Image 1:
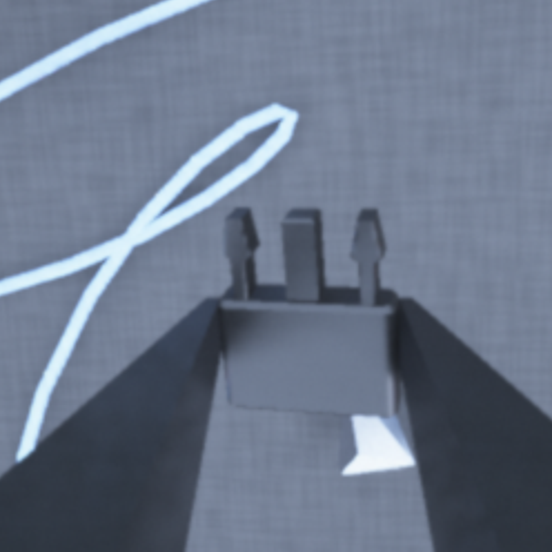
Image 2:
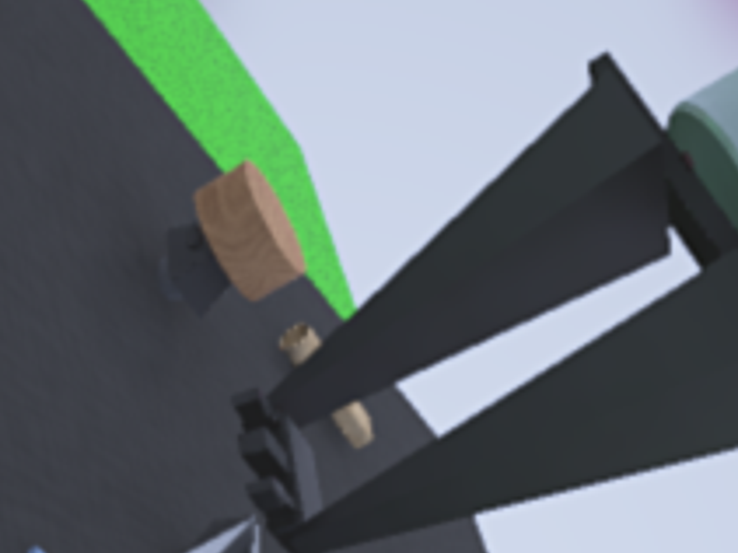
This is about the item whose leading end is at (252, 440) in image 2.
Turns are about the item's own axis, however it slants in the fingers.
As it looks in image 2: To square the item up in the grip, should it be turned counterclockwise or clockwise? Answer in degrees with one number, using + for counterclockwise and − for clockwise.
12

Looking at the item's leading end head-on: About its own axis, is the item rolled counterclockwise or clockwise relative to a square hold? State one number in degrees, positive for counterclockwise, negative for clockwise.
-12

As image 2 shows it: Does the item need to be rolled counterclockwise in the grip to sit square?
Yes

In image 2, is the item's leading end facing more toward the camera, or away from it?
Toward

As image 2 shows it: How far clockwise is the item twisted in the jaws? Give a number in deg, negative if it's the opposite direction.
12
